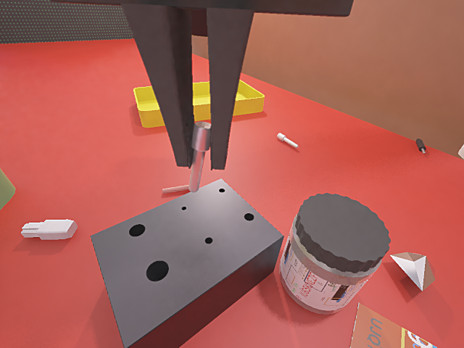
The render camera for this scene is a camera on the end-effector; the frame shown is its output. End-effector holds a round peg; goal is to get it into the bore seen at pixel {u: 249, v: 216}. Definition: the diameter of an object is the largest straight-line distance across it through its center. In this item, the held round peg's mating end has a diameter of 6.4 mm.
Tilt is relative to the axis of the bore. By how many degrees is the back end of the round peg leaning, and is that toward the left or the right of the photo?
11°, toward the right.
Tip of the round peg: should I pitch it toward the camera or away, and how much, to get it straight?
Away, 6°
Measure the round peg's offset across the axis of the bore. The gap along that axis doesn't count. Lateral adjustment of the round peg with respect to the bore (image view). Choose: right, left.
Right
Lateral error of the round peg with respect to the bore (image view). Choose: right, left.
Left
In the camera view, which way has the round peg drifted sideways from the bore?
To the left
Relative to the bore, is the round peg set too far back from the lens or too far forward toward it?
Too far forward toward the lens, 12.6 mm.
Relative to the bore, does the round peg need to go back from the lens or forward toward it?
Back from the lens, 12.6 mm.
